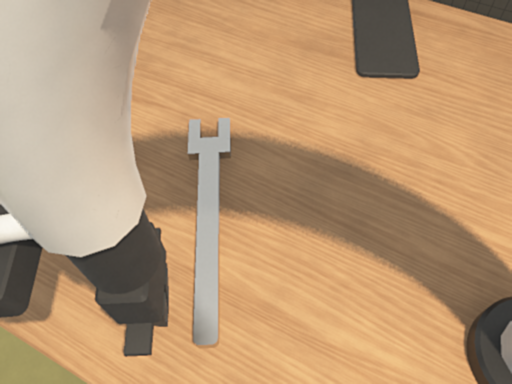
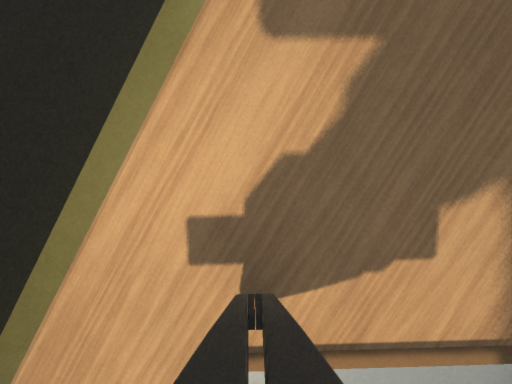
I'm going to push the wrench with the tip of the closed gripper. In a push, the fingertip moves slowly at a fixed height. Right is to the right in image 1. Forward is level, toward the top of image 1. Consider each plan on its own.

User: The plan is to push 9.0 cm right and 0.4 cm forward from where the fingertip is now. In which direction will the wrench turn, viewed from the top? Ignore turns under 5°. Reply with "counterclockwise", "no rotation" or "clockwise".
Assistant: counterclockwise

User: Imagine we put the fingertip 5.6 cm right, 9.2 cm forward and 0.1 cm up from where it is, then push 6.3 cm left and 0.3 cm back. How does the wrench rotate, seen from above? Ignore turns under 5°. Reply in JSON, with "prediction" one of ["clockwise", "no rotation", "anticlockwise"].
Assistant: {"prediction": "clockwise"}

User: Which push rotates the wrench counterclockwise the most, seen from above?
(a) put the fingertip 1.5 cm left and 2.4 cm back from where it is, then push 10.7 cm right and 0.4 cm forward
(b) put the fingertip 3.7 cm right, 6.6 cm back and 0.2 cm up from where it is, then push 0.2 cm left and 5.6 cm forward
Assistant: (a)

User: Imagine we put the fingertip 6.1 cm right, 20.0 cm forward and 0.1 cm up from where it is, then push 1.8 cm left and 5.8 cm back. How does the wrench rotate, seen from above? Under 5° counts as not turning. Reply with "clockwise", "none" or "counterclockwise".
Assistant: none

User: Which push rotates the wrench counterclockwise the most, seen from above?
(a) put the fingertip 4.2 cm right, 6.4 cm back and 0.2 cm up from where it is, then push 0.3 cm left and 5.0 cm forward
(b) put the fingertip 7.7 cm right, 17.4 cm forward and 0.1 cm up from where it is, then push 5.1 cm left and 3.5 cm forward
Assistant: (b)

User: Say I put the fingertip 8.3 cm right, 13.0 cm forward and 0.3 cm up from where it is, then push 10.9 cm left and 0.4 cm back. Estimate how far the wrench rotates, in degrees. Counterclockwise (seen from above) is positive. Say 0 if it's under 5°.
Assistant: 31
